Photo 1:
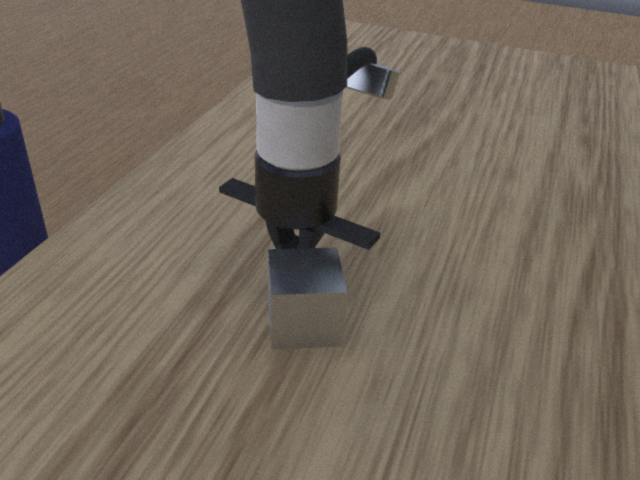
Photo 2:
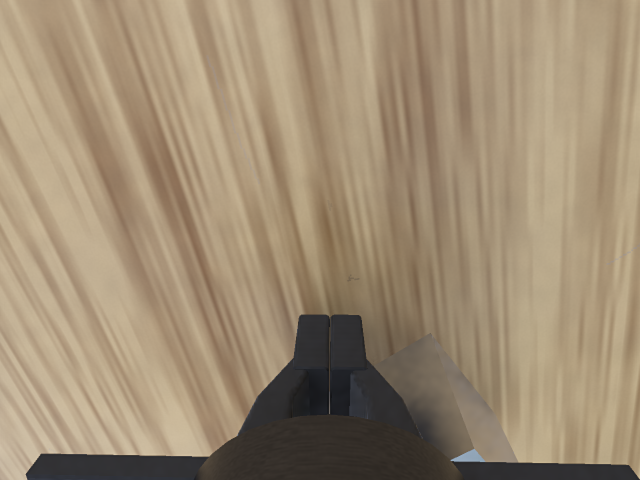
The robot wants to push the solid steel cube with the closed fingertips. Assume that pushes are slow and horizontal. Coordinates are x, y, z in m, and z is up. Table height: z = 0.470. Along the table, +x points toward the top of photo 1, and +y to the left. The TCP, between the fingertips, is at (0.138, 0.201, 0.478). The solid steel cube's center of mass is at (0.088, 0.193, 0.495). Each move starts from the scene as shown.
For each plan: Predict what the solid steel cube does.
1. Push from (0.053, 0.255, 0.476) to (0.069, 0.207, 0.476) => It slides, and turns counterclockwise by about 30° (seen from above).
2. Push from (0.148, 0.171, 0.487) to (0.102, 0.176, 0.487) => It slides, and turns clockwise by about 25° (seen from above).
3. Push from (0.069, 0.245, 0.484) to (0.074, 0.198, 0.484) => It slides, and turns counterclockwise by about 45° (seen from above).
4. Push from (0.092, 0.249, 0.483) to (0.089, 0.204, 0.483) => It slides along with almost no turn.
